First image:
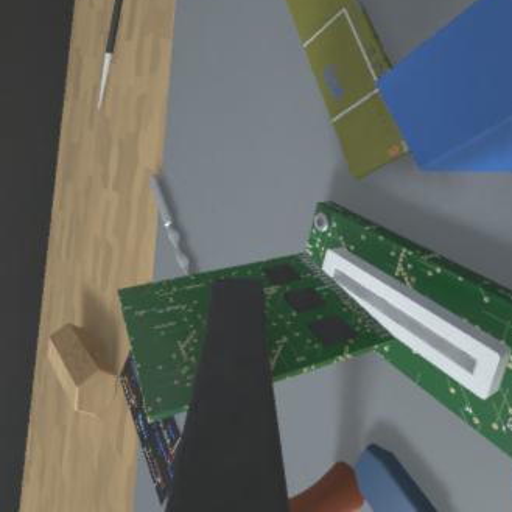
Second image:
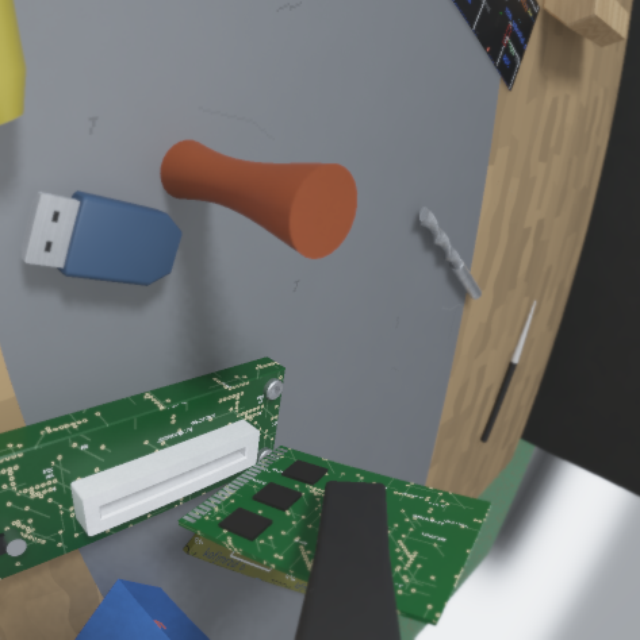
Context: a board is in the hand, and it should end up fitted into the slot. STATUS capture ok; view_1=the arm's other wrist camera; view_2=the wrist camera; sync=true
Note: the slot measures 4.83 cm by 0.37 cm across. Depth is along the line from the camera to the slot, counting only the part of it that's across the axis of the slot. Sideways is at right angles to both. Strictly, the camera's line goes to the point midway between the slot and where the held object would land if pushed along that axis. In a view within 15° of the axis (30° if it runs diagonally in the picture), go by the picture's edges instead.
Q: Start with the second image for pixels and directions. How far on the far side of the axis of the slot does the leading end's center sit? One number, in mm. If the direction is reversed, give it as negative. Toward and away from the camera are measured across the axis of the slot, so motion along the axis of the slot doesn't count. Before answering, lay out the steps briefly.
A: The second image: leading end at x=234, y=481, slot at x=179, y=481
The first image: leading end at x=343, y=290, slot at x=393, y=312
Let g be the gap along the axis, d the offset away from the second image's camera, and s the offset downward in the second image
s ≈ -10.1 mm
In the second image it looks 10.9 mm out along the axis: 0.79 g + 0.62 d + 0.03 s = 10.9
In the first image it looks -10.0 mm across the axis (down is positive): -0.99 d + 0.17 s = -10.0
Solving: g = 7.6 mm, d = 8.4 mm
=> 8.4
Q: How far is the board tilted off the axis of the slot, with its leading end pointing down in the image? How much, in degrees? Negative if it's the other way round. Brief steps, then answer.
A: Leading end at x=234, y=481
50 mm back along its center line: x=405, y=539
If it were straight, that would be at x=377, y=590
The difference has a component of 58.0 px up in the image
At about 4.19 px/mm, that's 58.0 / 4.19 = 13.8 mm
Its back end leans asin(13.8 / 50) = 16° that way, so its leading end points down in the image
=> 16
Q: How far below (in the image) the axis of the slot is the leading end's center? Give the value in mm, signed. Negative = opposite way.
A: -10.1
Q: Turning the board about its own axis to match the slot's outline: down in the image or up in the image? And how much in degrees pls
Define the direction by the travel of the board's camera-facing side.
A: 0°
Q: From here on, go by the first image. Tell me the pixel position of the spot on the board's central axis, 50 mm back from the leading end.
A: x=189, y=329
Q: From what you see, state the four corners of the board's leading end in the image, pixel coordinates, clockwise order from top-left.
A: x=305, y=252, x=396, y=337, x=395, y=342, x=305, y=256
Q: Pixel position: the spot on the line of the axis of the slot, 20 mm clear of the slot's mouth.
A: x=350, y=326
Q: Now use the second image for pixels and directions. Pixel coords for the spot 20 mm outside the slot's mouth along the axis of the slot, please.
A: x=226, y=524
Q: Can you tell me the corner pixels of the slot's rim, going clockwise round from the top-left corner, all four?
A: x=101, y=507, x=247, y=447, x=246, y=457, x=102, y=518
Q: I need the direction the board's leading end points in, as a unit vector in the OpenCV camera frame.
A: [-0.90, -0.14, 0.41]
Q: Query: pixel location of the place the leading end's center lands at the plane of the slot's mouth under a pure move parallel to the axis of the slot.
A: x=217, y=467
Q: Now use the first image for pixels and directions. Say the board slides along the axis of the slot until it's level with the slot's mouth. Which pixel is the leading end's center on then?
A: x=358, y=287
